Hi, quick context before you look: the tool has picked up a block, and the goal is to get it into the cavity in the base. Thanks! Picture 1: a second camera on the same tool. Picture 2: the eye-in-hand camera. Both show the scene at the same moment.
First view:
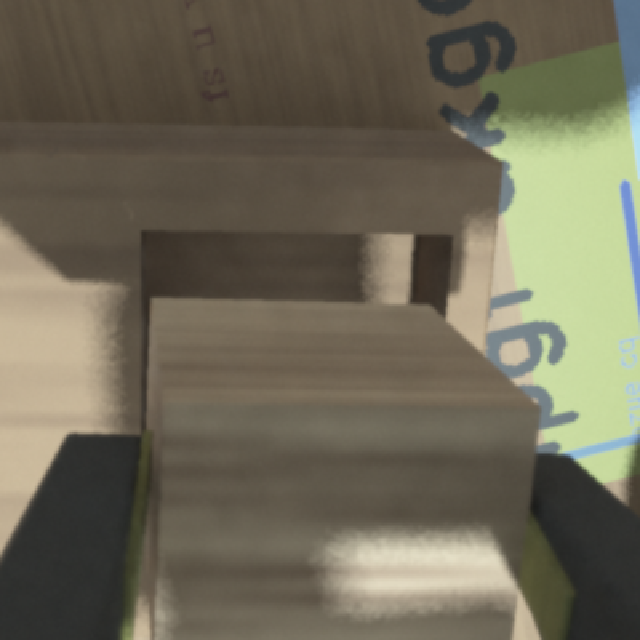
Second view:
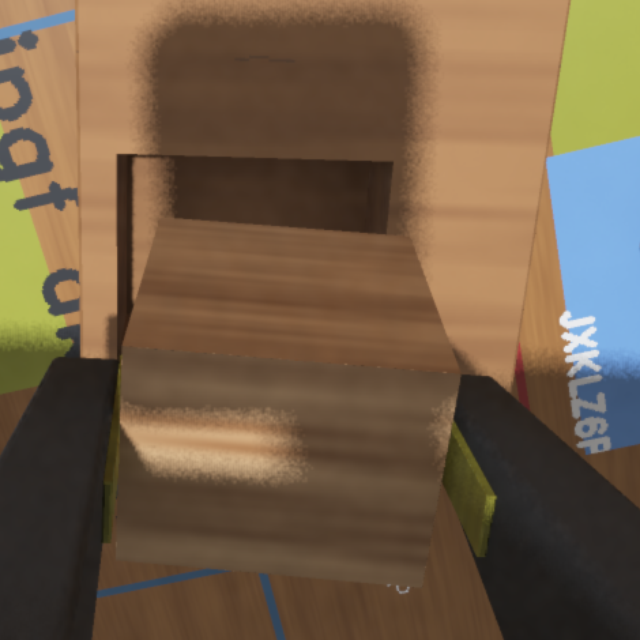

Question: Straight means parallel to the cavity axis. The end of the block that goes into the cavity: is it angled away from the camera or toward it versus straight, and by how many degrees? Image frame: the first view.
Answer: Away from the camera, 2°

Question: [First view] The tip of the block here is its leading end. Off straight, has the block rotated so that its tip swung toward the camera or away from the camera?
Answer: Away from the camera

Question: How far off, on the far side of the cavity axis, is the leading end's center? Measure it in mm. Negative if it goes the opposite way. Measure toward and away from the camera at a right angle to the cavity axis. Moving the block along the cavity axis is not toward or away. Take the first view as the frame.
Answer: -1

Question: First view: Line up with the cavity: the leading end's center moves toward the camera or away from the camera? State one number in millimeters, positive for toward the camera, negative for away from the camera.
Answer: -1

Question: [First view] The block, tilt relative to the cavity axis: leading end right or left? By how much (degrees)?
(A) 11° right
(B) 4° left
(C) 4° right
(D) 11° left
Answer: B

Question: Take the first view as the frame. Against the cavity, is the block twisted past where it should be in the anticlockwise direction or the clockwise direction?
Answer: clockwise

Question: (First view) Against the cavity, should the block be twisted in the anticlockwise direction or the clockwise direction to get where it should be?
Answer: anticlockwise

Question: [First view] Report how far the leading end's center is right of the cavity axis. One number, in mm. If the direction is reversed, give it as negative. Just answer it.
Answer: -2
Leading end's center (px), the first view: (285, 407)
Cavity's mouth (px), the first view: (293, 356)
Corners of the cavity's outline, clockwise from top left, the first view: (141, 230), (453, 234), (433, 472), (140, 472)
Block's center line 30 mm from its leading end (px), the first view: (340, 534)
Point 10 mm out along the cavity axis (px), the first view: (302, 386)
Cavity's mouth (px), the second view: (249, 265)
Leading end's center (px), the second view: (275, 315)
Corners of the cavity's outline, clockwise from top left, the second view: (116, 153), (393, 161), (373, 369), (116, 362)
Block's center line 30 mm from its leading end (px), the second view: (278, 459)
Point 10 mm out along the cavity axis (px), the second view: (253, 293)
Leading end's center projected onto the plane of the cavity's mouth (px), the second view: (268, 267)
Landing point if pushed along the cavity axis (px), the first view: (272, 355)
